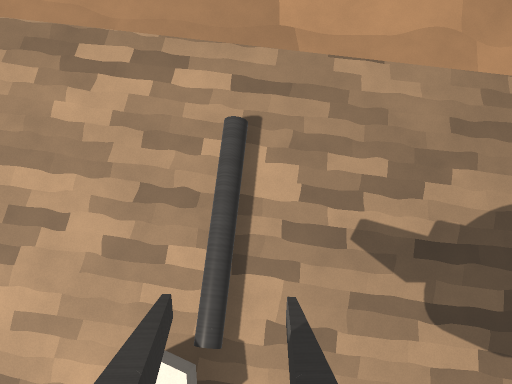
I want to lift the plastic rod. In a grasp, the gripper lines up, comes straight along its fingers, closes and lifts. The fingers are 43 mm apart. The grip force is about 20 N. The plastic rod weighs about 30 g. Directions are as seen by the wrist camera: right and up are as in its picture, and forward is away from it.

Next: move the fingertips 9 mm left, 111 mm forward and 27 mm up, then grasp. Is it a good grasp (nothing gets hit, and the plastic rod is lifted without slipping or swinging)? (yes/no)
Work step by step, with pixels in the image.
Open fingertips: (193, 215) and (259, 217)
Their height above the table: 9 mm
Way in: clear.
The fingers overlap it by 15 mm from their tips.
Width at the pads: 17 mm
Once gripped, the pads press on it about 5° from head-on.
Weight: about 30 g
Center of mass: (223, 225)
The pads can hold that.
Answer: yes

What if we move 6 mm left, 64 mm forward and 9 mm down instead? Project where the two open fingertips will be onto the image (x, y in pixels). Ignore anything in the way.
(186, 288) and (266, 290)

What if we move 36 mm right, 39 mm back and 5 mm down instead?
(272, 361) and (426, 365)

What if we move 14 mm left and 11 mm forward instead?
(143, 297) and (250, 299)

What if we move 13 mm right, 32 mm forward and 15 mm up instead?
(215, 251) and (309, 253)

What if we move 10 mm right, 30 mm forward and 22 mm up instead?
(208, 237) and (303, 239)

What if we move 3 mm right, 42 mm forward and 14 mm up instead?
(195, 252) and (285, 254)

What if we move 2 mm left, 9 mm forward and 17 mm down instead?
(172, 340) and (279, 342)

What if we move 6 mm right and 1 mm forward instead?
(188, 304) and (302, 306)
